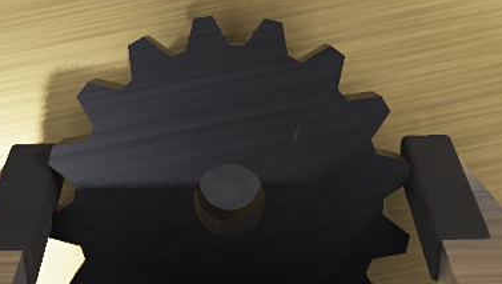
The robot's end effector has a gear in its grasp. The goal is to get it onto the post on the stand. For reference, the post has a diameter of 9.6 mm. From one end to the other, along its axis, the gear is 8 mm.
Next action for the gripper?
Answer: It's lined up and straight, so push it straight on.
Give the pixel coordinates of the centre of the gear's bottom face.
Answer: (229, 188)
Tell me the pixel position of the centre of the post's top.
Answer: (230, 178)
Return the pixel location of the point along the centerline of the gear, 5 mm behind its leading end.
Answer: (229, 195)
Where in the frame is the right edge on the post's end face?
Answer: (260, 178)
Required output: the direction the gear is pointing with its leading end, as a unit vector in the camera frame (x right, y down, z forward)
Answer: [-0.02, 0.06, 1.00]
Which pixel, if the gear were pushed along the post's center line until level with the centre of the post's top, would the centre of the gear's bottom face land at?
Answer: (229, 179)
